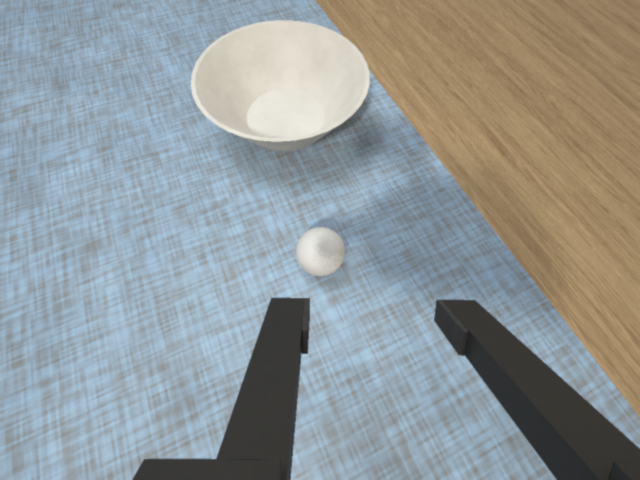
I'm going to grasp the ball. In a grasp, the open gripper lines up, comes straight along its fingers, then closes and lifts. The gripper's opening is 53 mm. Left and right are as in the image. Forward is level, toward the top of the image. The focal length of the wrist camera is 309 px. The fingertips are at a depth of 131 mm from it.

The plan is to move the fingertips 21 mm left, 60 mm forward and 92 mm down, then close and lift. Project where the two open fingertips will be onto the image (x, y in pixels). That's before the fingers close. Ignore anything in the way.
(286, 257) and (354, 257)

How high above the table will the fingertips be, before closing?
20 mm

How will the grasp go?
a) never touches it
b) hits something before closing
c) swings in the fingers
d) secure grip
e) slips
d
